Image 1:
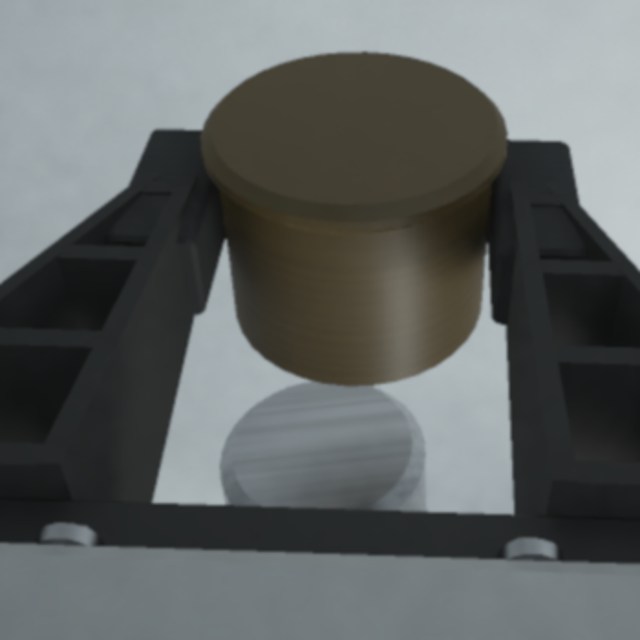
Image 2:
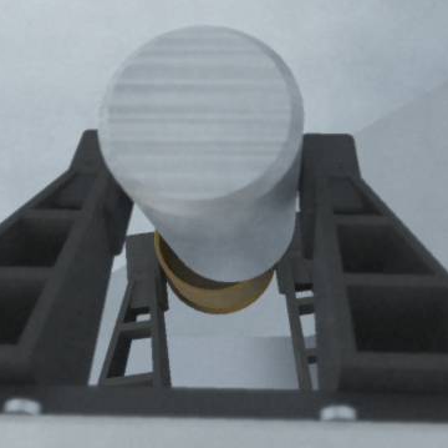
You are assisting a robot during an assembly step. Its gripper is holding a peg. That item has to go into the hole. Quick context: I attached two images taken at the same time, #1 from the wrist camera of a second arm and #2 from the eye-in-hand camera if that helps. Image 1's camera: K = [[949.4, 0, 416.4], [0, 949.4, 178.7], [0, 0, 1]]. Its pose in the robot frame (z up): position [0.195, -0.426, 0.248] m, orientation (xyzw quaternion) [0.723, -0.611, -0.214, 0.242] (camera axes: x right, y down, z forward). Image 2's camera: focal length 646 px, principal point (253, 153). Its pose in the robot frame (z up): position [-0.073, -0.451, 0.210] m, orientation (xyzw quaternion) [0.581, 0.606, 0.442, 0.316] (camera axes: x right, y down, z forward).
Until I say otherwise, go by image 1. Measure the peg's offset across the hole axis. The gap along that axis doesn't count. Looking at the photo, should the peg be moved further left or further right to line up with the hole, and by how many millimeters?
Further right, 6 mm

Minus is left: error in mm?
-6 mm

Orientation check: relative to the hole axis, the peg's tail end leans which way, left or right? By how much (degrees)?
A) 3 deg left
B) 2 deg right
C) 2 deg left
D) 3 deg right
B

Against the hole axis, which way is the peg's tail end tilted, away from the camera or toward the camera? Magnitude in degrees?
toward, 3 deg

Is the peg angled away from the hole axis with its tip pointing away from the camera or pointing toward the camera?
away

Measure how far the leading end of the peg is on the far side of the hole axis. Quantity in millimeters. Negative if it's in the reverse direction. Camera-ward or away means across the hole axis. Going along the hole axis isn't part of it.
-4

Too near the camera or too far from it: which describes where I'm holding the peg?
Too near the camera.

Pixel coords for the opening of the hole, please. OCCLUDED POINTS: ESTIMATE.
(359, 295)

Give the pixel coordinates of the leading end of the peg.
(322, 444)

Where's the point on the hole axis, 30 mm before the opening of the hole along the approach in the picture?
(362, 438)

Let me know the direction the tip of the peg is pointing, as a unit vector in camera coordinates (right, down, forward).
[-0.01, -0.84, -0.55]

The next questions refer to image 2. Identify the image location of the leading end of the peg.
(231, 219)

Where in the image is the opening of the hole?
(213, 234)

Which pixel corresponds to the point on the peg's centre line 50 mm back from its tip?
(210, 148)

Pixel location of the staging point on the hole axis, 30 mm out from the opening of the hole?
(204, 201)

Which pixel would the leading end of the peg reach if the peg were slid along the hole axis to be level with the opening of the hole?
(235, 245)

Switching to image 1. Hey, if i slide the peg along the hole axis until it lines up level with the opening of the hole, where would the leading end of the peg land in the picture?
(314, 315)

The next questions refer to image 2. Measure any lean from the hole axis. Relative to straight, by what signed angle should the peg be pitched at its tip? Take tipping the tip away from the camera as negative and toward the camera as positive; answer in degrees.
+2°

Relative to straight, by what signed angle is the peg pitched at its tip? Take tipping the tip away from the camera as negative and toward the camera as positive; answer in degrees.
-2°

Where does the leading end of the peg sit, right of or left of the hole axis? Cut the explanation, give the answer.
right

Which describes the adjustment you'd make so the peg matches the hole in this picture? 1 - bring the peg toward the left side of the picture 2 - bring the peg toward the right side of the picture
1

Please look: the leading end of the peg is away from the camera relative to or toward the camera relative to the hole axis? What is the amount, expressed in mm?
toward, 5 mm
